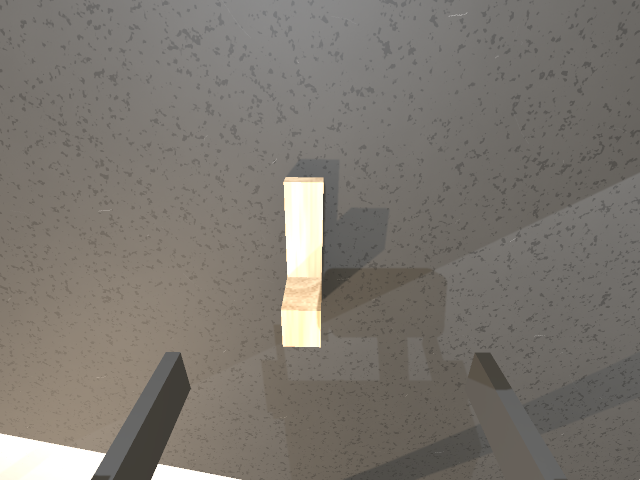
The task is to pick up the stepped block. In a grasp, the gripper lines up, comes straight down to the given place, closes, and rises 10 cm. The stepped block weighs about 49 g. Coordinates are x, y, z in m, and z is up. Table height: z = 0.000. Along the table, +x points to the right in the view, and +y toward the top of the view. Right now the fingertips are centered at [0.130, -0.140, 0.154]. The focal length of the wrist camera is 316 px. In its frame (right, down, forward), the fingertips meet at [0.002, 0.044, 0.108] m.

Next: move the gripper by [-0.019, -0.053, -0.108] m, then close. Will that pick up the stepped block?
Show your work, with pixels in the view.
Open fingertips: [232, 299] and [365, 298]
Their height above the table: 0.046 m
Way in: clear.
The fingers overlap it by 0.009 m from their tips.
Width at the pads: 0.028 m
Once gripped, the pads press on it head-on.
Weight: about 49 g
Center of mass: [303, 279], 0.004 m horizontally from the middle of where it's gripped
The pads can hold that.
Answer: Yes
